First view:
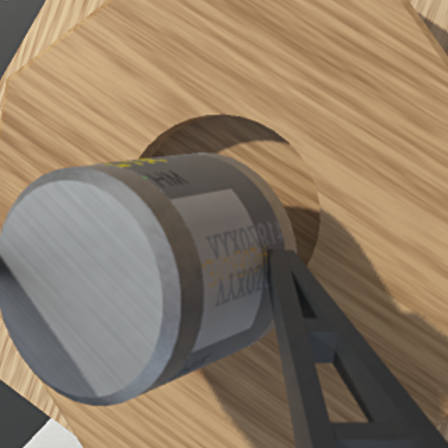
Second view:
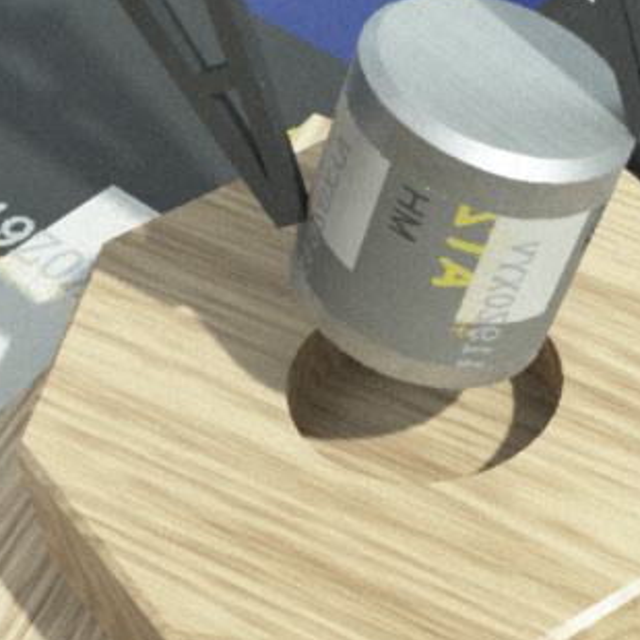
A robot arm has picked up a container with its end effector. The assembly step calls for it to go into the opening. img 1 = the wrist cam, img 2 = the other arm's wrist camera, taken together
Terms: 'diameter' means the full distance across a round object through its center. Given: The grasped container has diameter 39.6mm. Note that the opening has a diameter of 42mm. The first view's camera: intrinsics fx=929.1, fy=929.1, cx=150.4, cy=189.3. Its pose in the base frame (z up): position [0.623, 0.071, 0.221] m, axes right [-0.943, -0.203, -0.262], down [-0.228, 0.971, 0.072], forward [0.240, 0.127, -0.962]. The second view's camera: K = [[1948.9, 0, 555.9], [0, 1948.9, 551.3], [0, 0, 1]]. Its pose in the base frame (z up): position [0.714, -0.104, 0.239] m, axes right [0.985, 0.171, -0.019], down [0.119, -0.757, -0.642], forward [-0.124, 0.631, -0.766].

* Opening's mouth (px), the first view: (218, 214)
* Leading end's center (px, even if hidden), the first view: (212, 251)
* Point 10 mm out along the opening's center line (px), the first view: (209, 219)
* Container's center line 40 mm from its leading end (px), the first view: (82, 286)
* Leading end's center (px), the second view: (415, 302)
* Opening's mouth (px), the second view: (424, 380)
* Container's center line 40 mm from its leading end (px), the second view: (500, 86)
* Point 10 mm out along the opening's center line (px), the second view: (419, 332)
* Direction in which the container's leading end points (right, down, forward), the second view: [-0.34, 0.64, 0.69]
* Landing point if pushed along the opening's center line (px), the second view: (420, 351)
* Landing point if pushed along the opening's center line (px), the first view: (222, 244)
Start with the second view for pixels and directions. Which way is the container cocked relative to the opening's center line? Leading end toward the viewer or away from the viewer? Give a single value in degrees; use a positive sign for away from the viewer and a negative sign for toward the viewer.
-0.4
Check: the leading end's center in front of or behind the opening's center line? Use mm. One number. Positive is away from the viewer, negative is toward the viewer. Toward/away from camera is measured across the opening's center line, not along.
6.3
